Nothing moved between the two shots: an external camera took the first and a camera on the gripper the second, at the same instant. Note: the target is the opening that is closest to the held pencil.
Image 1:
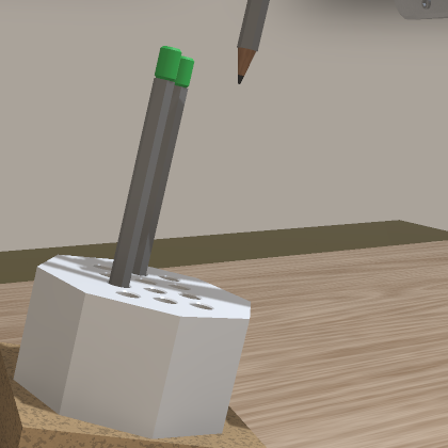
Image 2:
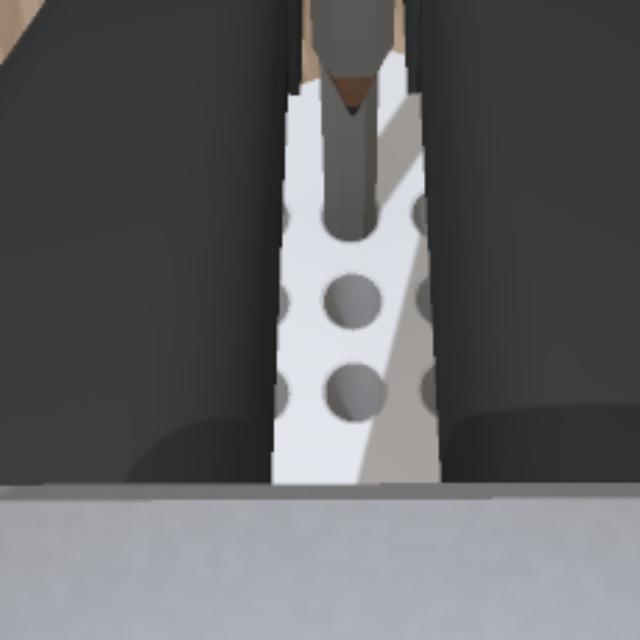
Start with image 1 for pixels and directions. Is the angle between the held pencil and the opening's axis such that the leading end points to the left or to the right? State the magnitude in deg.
0 degrees
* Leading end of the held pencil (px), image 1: (239, 84)
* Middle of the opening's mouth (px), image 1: (189, 295)
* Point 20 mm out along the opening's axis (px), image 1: (201, 246)
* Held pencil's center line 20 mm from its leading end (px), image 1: (251, 32)
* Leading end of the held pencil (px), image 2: (352, 112)
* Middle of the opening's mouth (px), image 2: (354, 390)
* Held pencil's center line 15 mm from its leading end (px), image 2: (352, 37)
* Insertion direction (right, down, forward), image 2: [0.01, 0.59, 0.81]
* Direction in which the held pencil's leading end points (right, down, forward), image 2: [0.01, 0.59, 0.81]
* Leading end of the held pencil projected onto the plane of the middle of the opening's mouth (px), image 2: (354, 391)
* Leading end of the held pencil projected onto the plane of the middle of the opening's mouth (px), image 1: (189, 295)
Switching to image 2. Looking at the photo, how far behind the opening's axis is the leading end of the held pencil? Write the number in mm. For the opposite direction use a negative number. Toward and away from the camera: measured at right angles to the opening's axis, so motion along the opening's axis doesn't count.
-0.1
